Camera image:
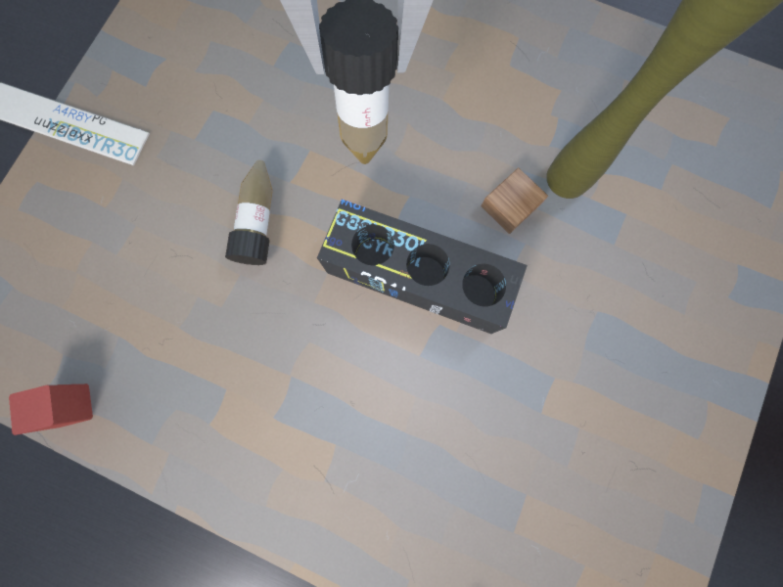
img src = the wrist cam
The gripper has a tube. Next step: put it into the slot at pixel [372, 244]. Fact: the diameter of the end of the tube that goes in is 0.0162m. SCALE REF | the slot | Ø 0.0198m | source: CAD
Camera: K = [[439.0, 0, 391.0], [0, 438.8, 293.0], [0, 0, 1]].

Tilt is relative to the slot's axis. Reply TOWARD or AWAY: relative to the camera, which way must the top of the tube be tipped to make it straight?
TOWARD
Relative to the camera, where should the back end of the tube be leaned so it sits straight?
Toward the camera
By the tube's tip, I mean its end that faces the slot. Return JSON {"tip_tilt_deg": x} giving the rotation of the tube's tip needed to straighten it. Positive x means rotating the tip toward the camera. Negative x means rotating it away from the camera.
{"tip_tilt_deg": -9}
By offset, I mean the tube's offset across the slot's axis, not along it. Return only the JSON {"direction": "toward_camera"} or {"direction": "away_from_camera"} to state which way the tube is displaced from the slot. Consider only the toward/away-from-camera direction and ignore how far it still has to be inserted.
{"direction": "away_from_camera"}
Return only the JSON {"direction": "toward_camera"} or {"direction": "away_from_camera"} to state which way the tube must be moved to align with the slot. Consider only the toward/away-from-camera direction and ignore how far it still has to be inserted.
{"direction": "toward_camera"}
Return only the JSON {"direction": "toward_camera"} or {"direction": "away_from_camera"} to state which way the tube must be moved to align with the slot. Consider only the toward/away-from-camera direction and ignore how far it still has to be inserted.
{"direction": "toward_camera"}
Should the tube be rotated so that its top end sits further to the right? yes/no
no
